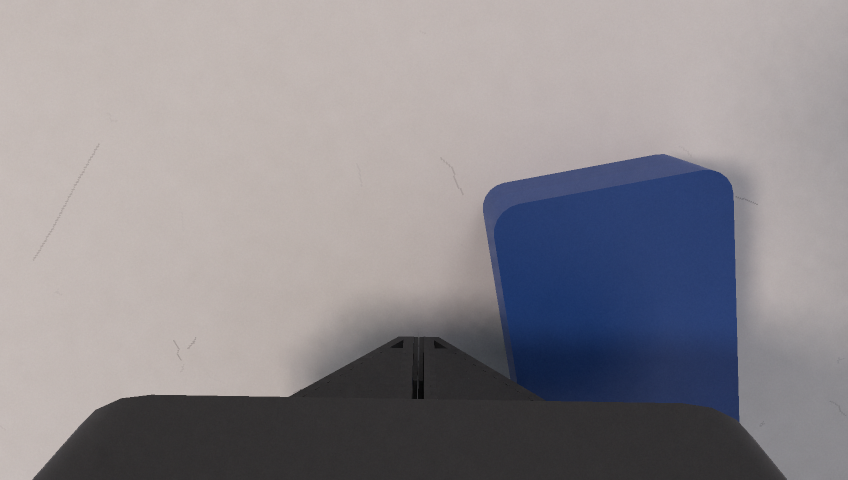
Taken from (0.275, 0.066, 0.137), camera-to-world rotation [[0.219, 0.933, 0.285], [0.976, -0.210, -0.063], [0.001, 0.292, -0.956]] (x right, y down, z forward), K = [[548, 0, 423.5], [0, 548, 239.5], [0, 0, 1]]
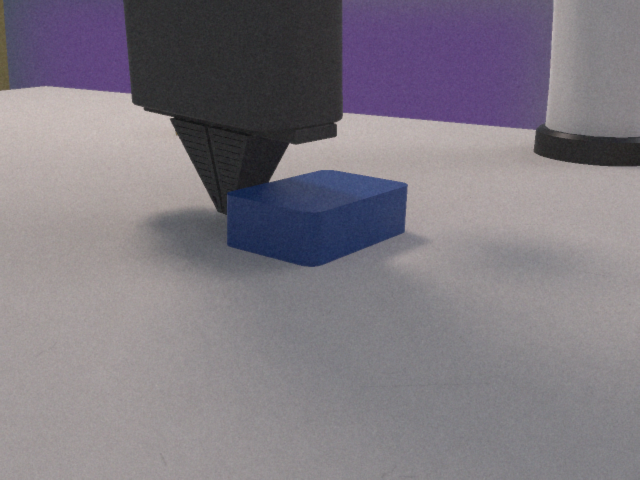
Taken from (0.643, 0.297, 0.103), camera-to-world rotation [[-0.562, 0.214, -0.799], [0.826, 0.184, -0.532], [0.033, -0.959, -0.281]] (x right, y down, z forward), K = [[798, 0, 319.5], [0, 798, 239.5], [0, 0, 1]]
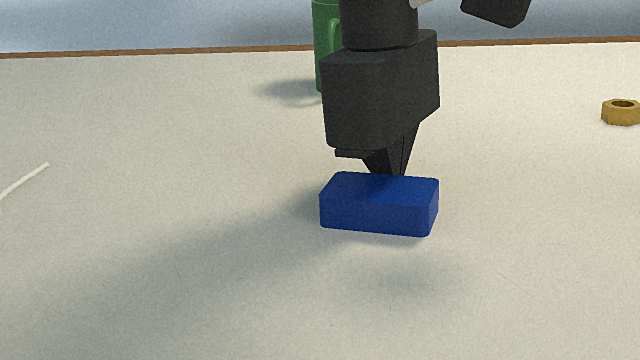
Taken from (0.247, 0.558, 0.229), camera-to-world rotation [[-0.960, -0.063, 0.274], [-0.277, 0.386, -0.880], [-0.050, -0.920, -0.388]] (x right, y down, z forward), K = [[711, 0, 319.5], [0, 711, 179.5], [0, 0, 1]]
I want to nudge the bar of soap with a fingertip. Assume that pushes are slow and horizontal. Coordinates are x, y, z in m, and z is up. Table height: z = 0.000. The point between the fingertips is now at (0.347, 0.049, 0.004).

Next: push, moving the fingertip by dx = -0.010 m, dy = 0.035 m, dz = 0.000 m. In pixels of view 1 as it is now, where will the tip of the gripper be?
(540, 299)

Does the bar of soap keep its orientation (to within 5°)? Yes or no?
No

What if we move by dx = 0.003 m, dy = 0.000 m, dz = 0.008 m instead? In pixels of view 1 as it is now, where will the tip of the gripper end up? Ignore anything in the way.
(420, 384)

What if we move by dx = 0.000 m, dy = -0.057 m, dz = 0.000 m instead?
(219, 399)
